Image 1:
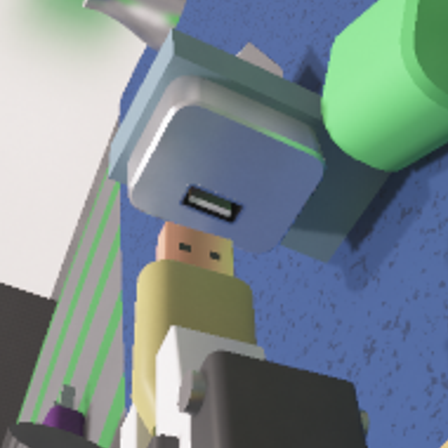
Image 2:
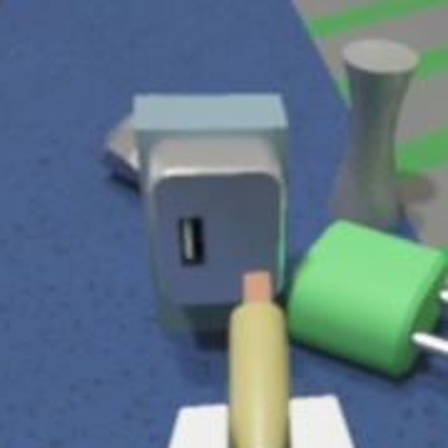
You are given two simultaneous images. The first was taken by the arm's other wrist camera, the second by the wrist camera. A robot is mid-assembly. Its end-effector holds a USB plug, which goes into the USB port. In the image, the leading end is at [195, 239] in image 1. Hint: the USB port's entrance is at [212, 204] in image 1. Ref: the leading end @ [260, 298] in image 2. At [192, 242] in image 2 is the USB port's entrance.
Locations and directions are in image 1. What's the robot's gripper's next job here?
Swing the USB plug's back end 3 degrees right and 4 degrees closer to the camera, pivoting on its leading end. Roll it 6 degrees clockwise, as seen from its back end. Move the USB plug 3.9 mm right and 15.7 mm farther from the camera. Then guide it straight in.
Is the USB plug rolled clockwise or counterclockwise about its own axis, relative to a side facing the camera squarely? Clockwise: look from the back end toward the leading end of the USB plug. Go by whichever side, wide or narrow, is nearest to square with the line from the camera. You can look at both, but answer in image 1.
clockwise
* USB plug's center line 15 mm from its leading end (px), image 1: [195, 300]
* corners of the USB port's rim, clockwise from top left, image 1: [191, 185], [243, 206], [232, 223], [180, 203]
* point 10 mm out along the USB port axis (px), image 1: [215, 231]
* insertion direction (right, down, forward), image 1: [-0.13, -0.67, 0.73]
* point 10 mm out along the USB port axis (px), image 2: [194, 269]
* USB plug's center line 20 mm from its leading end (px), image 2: [261, 374]
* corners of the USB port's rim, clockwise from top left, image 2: [178, 218], [201, 217], [204, 264], [183, 265]
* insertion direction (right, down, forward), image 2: [-0.18, -0.72, 0.67]
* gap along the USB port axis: 34.7 mm
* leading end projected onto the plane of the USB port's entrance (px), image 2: [242, 194]
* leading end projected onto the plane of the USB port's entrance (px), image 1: [187, 141]
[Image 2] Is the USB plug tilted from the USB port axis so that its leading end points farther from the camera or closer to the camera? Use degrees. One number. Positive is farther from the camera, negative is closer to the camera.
0
